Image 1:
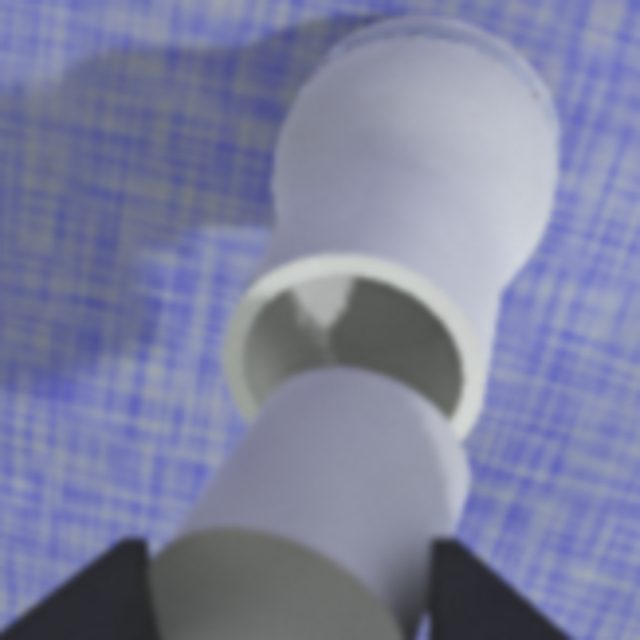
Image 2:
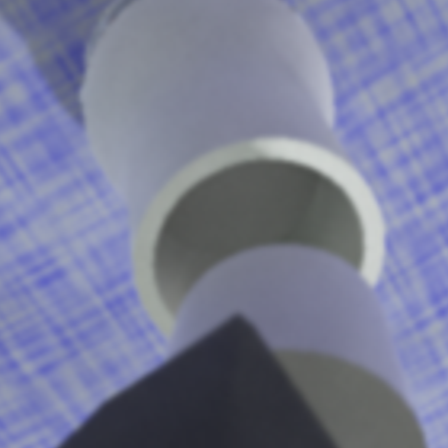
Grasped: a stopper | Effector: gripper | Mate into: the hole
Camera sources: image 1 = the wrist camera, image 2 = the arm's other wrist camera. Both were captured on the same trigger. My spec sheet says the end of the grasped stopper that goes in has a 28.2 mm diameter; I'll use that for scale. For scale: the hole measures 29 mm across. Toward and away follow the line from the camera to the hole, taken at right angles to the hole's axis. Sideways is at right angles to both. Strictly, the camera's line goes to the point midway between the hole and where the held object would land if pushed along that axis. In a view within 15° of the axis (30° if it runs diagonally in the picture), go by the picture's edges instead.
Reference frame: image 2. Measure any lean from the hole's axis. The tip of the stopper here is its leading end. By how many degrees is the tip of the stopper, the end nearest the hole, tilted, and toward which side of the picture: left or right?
8° to the right
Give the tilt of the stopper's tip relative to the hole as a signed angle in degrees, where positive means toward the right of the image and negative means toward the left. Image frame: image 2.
+8°
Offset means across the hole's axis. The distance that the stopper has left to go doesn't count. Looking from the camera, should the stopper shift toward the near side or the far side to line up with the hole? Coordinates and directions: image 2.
Near side
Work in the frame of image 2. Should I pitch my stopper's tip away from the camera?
No.
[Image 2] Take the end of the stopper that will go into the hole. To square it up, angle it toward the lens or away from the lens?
Toward the lens
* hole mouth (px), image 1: [352, 372]
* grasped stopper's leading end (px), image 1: [361, 458]
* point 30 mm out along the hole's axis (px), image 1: [308, 514]
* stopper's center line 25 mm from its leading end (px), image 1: [288, 600]
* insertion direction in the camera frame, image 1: [0.15, -0.69, 0.71]
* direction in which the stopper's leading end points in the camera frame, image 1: [0.31, -0.72, 0.62]
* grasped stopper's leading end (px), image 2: [280, 343]
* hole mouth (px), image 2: [260, 258]
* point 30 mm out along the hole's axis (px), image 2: [300, 379]
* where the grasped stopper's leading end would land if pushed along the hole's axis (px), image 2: [262, 286]
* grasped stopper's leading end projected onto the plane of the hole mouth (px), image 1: [379, 391]
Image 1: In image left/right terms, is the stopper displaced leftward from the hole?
No
